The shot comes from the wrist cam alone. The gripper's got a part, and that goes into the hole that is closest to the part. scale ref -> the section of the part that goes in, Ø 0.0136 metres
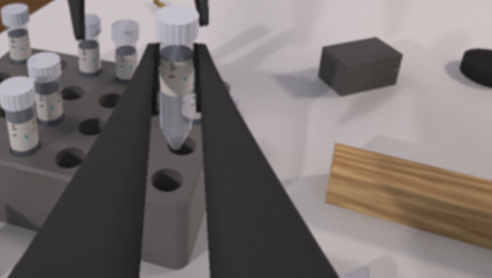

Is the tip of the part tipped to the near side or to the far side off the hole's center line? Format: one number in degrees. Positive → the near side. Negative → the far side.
-2.5
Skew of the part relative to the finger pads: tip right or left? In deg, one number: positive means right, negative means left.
0.0
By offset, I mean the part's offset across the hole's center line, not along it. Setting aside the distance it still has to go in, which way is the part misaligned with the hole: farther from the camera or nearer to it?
Nearer
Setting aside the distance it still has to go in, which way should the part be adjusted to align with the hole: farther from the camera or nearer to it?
Farther
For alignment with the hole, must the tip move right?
No
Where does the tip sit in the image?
(175,147)
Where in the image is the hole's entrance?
(167,179)
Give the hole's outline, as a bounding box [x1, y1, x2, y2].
[151, 168, 183, 191]
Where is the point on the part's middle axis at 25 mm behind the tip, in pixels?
(176,103)
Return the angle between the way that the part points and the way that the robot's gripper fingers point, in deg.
90.0
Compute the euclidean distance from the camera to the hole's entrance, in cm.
24.9 cm
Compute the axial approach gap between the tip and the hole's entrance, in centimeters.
2.25
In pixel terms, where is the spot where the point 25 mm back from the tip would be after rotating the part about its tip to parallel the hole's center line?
(176,101)
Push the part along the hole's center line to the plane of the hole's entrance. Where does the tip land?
(175,184)
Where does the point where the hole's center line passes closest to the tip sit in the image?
(167,142)
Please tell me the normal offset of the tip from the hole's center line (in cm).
0.49
